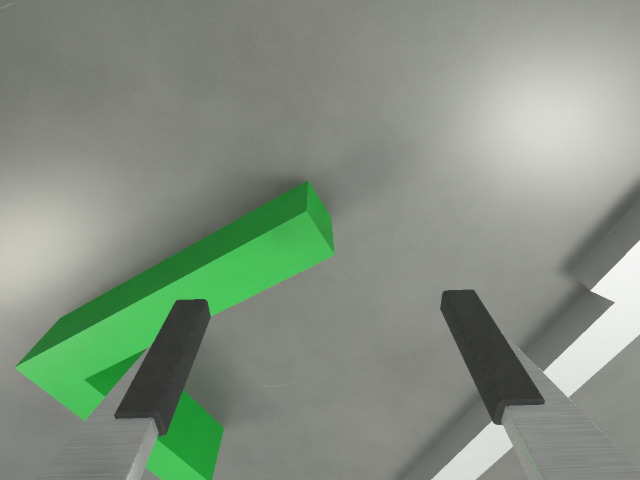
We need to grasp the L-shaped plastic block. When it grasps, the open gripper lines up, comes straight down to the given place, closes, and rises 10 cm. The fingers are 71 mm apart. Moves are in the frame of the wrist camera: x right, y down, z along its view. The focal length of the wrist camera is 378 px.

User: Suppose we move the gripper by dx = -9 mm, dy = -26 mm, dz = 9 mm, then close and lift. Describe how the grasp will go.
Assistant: The fingers miss it, and close on air.

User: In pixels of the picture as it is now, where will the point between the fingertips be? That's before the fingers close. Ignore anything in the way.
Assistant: (298, 222)

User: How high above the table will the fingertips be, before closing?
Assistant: 35 mm

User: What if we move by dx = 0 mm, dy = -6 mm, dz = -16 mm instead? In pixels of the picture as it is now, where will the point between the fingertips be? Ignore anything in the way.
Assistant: (325, 290)

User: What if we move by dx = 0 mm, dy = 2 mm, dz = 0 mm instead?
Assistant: (324, 310)
